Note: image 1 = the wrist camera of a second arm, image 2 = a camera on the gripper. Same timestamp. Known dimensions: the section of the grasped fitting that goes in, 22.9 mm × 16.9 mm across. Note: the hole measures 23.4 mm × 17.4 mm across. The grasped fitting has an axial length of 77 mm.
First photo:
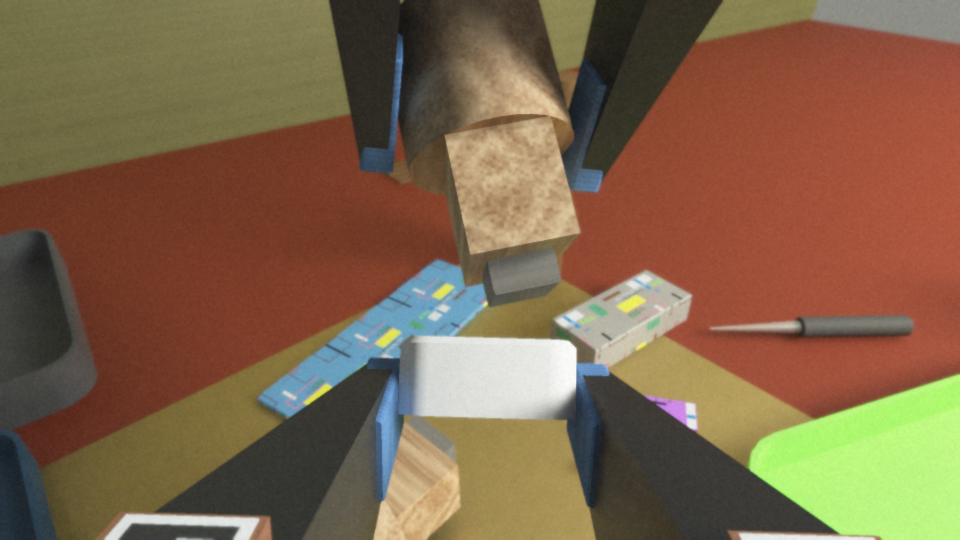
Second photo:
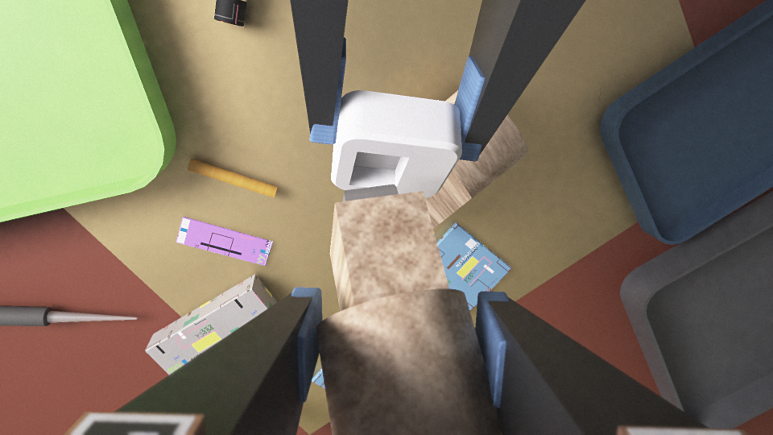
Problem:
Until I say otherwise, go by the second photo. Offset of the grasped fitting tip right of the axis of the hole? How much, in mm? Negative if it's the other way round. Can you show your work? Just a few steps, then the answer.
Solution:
Tip at (366, 201), hole at (377, 172)
Gap along the axis ≈ 12.7 mm
Pushed straight in, it lands at (367, 169)
Its miss has a component of 10.2 px left
Scale that way ≈ 2.87 px/mm
Offset = 10.2 / 2.87 = 3.6 mm
Final answer: -3.6
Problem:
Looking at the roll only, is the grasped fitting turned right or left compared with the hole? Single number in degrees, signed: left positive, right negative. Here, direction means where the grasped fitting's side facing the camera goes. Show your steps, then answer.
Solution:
Across its tip, its midline runs from (342, 205) to (389, 198)
Matched to the hole, that would run from (342, 204) to (388, 199)
So it's rolled about 2° left
Final answer: 2
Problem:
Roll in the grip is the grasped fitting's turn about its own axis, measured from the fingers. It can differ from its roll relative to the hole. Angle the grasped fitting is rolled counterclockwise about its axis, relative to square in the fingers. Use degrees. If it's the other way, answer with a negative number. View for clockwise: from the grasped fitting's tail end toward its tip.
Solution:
-8
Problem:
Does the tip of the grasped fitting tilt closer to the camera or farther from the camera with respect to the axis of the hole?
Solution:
Closer
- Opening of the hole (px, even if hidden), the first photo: (506, 344)
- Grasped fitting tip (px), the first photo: (522, 295)
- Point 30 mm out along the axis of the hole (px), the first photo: (508, 232)
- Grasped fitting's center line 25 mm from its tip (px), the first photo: (501, 206)
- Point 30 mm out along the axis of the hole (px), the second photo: (374, 252)
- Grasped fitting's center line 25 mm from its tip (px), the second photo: (381, 272)
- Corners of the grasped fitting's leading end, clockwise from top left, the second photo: (344, 190), (394, 183), (384, 211), (340, 218)
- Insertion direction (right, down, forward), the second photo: [0.03, -0.91, 0.41]
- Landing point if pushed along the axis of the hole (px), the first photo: (522, 344)
